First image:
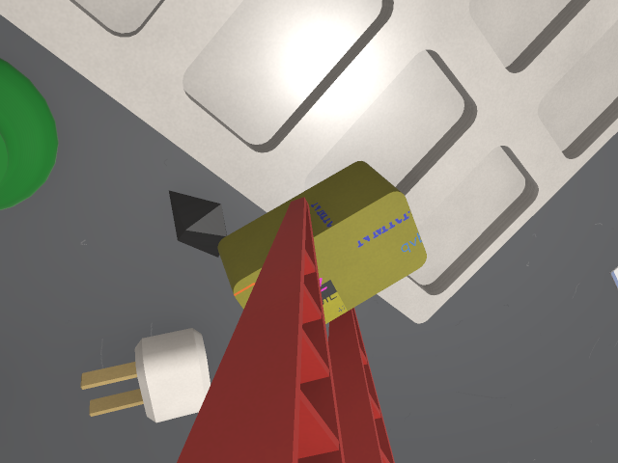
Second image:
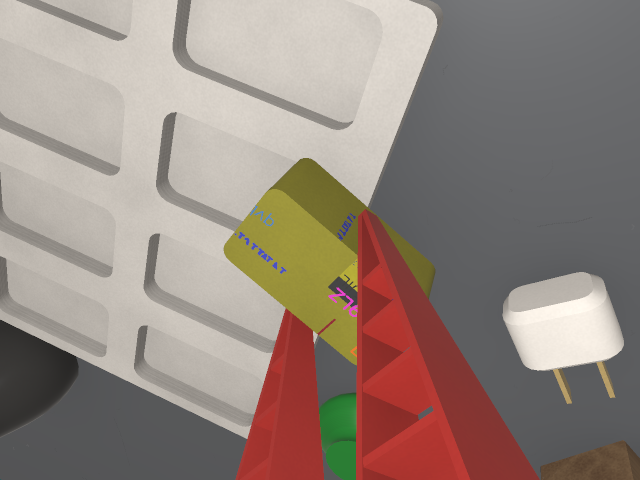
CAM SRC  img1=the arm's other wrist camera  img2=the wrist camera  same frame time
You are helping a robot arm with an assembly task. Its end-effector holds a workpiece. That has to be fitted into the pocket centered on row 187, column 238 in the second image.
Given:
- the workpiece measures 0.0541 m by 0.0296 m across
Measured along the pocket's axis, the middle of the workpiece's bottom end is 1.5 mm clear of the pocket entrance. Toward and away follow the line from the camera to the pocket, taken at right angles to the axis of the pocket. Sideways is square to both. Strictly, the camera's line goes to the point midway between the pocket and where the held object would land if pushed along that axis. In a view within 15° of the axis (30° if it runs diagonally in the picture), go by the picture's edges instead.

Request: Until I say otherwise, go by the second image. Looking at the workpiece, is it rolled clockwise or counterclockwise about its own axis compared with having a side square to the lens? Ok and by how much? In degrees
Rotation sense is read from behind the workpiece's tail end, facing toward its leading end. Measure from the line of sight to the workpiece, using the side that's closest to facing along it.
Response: clockwise, 12°
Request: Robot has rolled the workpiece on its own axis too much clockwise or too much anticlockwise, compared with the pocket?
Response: clockwise
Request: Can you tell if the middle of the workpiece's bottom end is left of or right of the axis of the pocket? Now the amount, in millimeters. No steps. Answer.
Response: right, 36.8 mm
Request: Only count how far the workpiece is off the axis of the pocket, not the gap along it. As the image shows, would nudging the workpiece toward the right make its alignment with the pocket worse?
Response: Yes
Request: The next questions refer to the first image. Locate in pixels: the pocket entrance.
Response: (392, 148)
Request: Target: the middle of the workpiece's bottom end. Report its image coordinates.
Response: (308, 234)
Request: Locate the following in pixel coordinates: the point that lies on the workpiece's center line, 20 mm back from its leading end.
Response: (330, 266)
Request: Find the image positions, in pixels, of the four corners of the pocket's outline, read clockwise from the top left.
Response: (428, 41), (483, 113), (362, 240), (297, 186)
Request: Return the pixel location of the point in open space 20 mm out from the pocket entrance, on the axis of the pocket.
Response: (424, 171)
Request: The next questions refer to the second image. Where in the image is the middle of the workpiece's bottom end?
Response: (344, 242)
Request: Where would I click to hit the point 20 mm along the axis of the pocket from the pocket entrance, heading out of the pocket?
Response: (208, 214)
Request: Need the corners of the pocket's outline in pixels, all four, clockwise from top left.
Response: (165, 106), (335, 177), (306, 262), (154, 196)
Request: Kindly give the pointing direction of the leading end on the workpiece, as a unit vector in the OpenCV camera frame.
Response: [0.30, -0.47, 0.83]
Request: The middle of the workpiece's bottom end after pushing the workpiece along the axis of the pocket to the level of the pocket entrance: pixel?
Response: (345, 240)
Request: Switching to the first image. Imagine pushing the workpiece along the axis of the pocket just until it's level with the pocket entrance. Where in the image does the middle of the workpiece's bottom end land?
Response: (307, 232)
